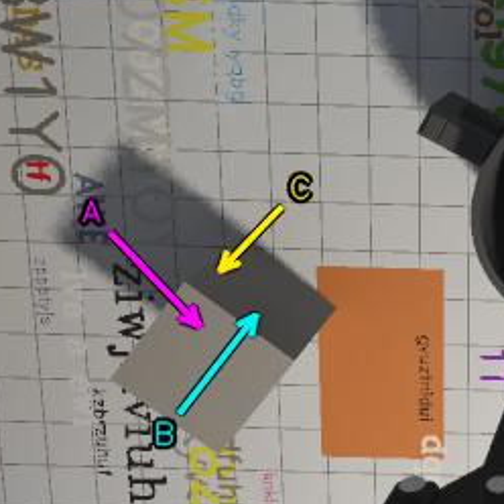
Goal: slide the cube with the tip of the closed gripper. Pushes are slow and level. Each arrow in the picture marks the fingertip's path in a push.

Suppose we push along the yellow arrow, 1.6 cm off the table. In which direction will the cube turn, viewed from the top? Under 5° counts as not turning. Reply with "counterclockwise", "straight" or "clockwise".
counterclockwise
